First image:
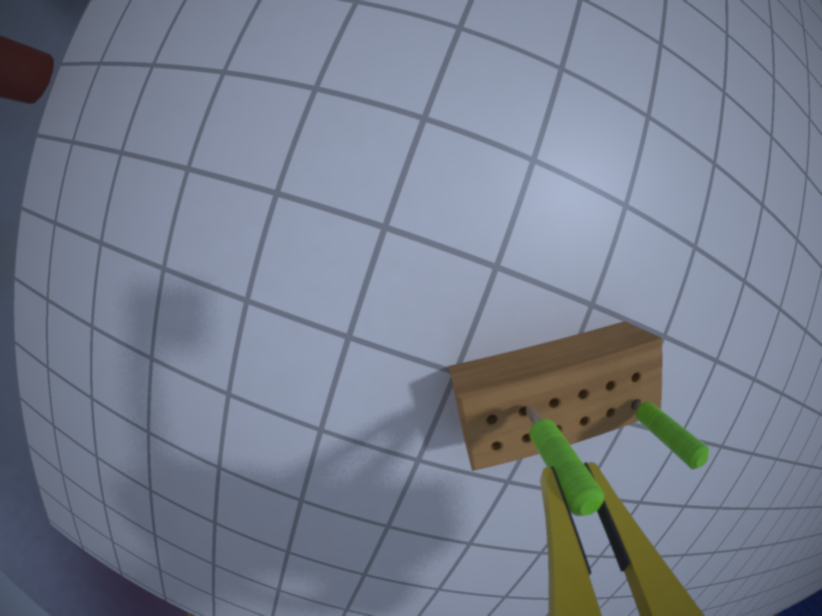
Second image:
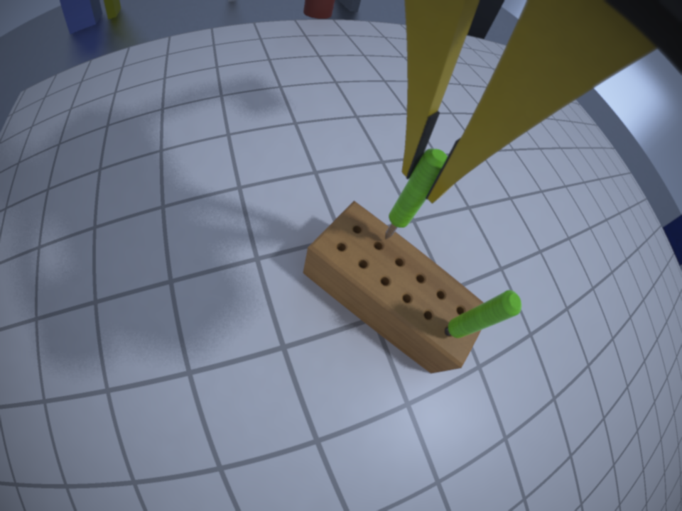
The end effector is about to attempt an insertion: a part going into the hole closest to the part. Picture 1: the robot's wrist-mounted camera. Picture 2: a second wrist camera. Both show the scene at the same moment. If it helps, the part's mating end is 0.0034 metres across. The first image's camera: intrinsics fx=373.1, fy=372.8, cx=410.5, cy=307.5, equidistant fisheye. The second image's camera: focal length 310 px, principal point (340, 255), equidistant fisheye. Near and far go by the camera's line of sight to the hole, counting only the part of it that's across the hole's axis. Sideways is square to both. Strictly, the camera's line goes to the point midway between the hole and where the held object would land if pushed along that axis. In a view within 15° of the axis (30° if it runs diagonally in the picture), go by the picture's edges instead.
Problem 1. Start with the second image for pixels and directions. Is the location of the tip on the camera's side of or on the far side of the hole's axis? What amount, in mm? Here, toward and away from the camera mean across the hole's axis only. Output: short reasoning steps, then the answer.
The second image: tip at (385, 239), hole at (378, 245)
The first image: tip at (526, 406), hole at (524, 412)
Let g be the gap along the axis, d the offset away from the second image's camera, and s the offset to the right in the second image
s ≈ 1.2 mm
In the second image it looks 4.1 mm out along the axis: 0.53 g + 0.85 d - 0.01 s = 4.1
In the first image it looks -1.3 mm out along the axis: 0.53 g - 0.82 d + 0.22 s = -1.3
Solving: g = 2.3 mm, d = 3.4 mm
Final answer: 3.4 mm to the far side

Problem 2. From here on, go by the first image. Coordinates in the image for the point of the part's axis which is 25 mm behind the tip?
(548, 439)

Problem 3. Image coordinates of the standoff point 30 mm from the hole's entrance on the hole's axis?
(549, 453)

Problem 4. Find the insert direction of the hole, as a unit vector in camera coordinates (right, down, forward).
[0.00, -0.19, 0.98]

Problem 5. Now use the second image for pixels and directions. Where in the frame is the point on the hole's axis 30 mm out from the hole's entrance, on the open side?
(400, 211)

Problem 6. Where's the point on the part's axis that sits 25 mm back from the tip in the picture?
(403, 210)

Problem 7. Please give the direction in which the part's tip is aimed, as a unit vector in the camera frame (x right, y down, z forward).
[-0.18, 0.42, 0.89]

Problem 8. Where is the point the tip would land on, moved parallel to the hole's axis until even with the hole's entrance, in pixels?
(383, 241)

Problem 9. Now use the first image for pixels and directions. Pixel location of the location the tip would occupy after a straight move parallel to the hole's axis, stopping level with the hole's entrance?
(525, 404)
